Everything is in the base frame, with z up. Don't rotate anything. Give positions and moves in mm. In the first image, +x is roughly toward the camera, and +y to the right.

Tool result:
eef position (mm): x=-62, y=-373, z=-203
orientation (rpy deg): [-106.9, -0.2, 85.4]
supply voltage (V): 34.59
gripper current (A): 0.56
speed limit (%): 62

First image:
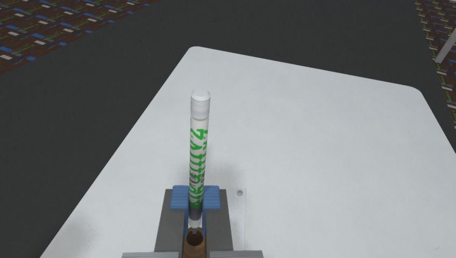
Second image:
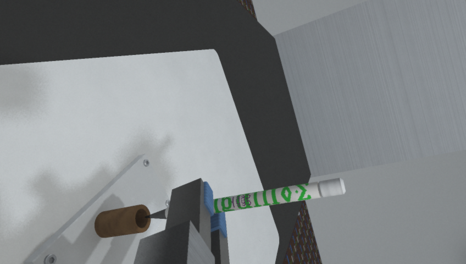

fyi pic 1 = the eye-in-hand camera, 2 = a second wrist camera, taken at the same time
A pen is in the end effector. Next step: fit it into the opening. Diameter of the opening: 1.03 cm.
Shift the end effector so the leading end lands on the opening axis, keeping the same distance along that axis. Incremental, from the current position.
x=0, y=0, z=0
